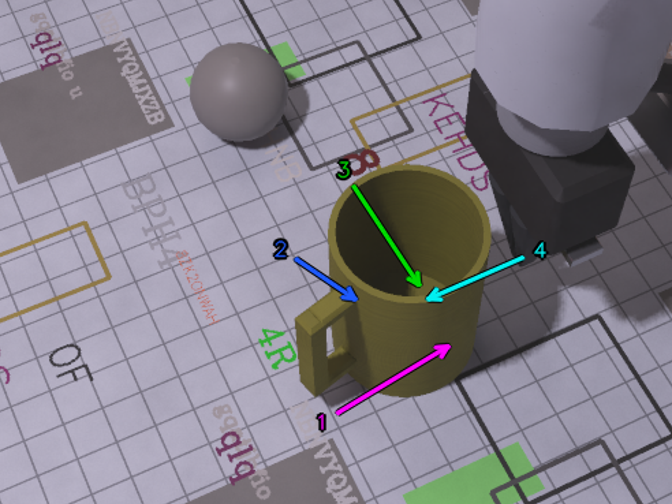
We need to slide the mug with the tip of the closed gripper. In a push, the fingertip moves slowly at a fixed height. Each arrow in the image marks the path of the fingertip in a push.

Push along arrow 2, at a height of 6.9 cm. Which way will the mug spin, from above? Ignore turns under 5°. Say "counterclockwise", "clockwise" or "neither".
counterclockwise
